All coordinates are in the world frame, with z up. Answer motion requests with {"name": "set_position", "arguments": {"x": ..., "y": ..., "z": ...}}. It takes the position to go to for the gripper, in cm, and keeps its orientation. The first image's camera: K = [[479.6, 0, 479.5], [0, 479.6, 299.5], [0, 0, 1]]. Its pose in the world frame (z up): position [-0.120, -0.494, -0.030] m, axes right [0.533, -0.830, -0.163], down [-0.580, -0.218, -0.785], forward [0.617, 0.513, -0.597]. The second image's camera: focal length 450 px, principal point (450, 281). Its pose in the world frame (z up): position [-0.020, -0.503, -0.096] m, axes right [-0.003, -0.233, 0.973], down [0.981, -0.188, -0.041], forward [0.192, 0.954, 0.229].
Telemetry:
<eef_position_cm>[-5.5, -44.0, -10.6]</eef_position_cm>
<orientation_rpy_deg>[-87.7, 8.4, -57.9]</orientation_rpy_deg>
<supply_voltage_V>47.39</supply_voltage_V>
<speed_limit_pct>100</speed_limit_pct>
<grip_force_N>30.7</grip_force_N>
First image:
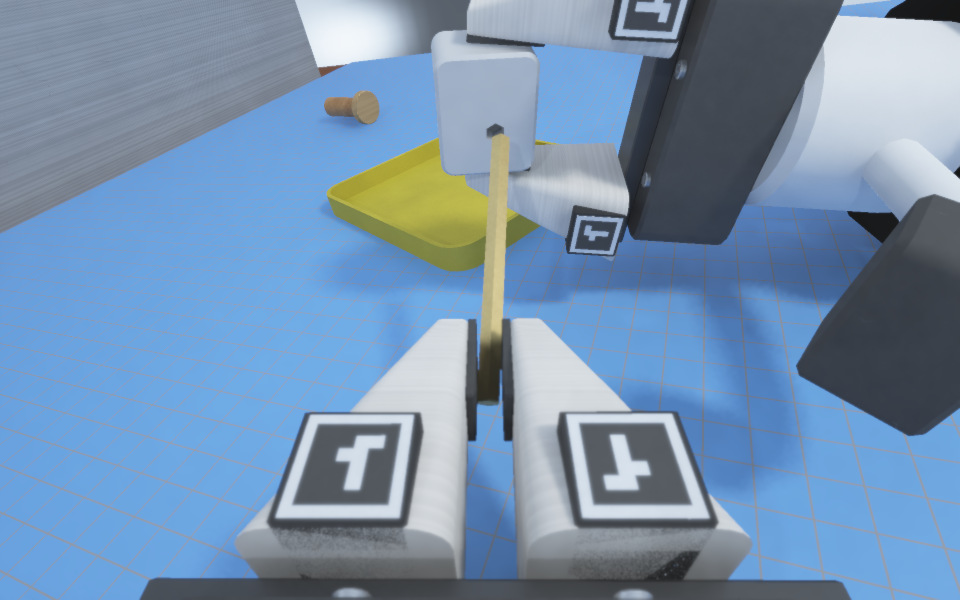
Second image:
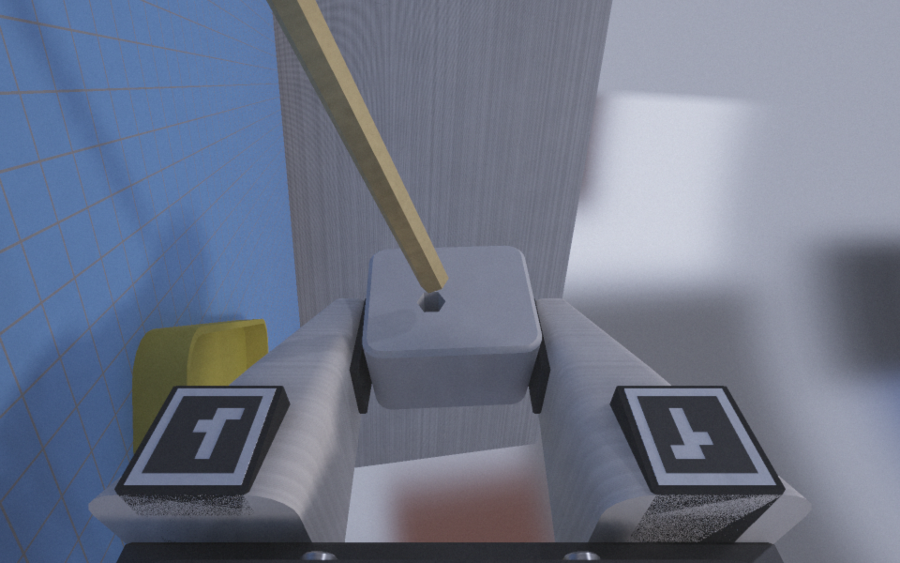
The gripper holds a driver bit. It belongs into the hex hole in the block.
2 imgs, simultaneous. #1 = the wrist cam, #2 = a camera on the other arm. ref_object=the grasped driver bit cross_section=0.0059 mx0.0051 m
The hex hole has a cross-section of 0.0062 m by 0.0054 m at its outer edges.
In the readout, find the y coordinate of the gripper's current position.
-44.0
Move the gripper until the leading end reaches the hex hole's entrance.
{"name": "set_position", "arguments": {"x": -5.0, "y": -43.5, "z": -10.6}}
